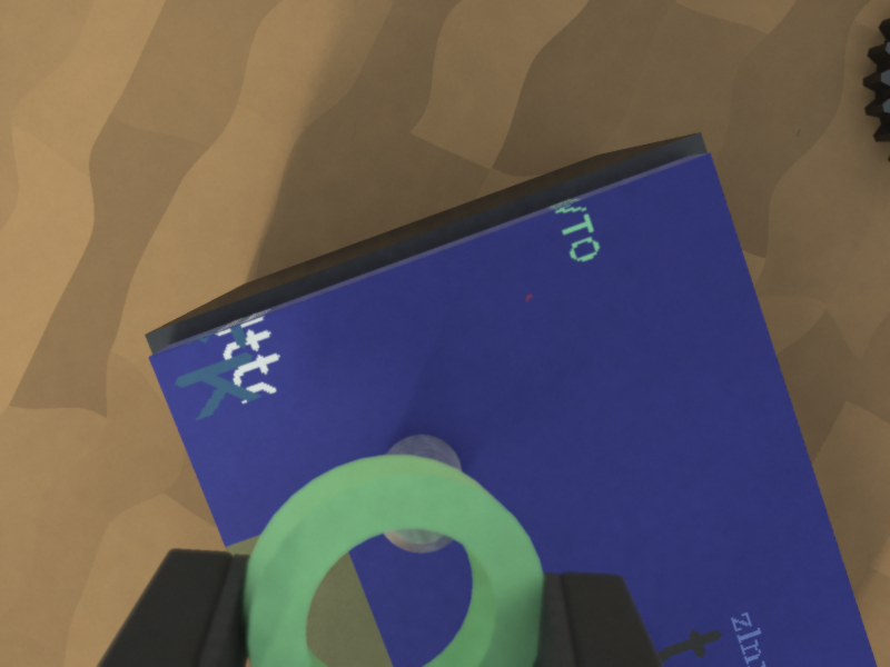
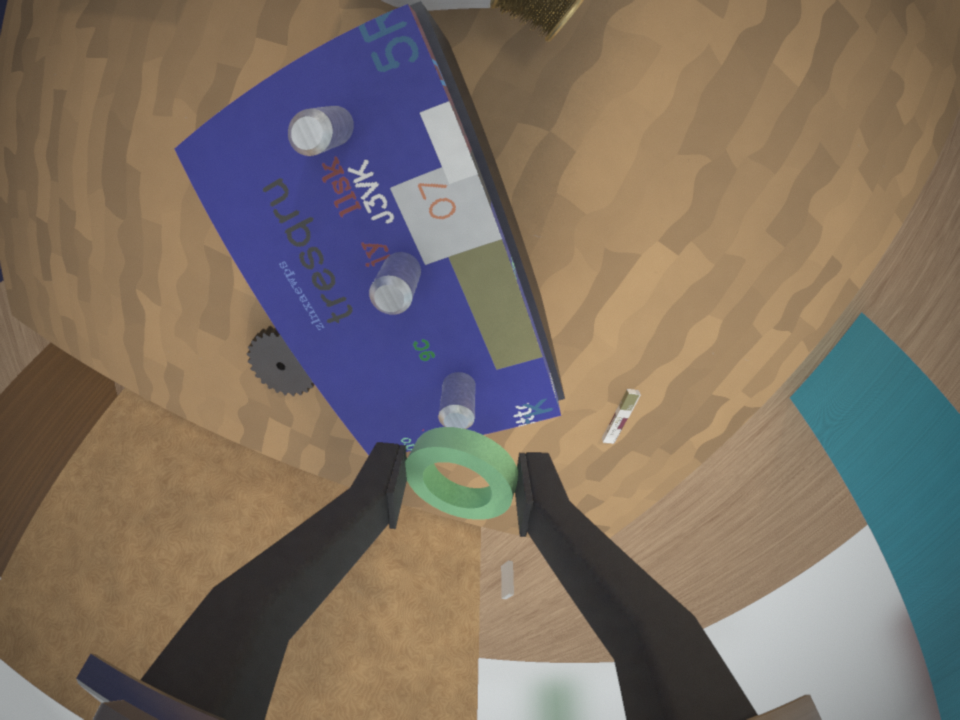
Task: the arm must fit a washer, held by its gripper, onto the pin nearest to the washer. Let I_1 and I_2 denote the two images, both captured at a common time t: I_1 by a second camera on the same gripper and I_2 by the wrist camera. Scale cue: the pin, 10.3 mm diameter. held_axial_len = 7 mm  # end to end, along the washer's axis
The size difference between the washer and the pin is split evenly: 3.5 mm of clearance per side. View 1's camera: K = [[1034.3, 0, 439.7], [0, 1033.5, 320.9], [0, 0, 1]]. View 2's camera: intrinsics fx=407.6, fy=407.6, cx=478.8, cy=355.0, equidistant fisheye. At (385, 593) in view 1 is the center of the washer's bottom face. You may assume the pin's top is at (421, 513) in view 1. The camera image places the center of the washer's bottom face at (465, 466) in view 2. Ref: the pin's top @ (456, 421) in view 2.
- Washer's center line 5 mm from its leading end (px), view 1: (398, 614)
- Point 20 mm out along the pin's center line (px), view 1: (421, 579)
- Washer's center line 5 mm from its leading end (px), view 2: (459, 481)
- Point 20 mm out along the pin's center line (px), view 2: (451, 478)
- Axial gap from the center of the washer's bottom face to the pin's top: 17.7 mm
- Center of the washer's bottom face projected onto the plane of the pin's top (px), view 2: (467, 416)
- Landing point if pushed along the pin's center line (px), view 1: (391, 532)

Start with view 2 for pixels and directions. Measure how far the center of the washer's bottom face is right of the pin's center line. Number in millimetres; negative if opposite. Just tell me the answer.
3.2

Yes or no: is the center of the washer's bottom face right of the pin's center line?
Yes

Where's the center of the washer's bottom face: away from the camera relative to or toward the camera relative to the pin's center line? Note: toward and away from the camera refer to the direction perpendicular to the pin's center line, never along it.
Toward

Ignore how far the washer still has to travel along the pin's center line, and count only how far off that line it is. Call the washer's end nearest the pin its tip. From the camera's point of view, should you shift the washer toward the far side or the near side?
The far side

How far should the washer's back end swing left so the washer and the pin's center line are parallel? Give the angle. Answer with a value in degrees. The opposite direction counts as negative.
-15

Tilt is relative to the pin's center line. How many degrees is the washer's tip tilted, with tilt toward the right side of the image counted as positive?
15°

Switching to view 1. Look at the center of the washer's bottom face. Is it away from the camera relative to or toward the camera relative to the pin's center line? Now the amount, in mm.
Away, 2.3 mm

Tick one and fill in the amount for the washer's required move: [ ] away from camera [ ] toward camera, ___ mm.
Toward camera, 2.3 mm

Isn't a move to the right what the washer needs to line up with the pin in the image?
Yes

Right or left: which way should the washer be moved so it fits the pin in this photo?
right
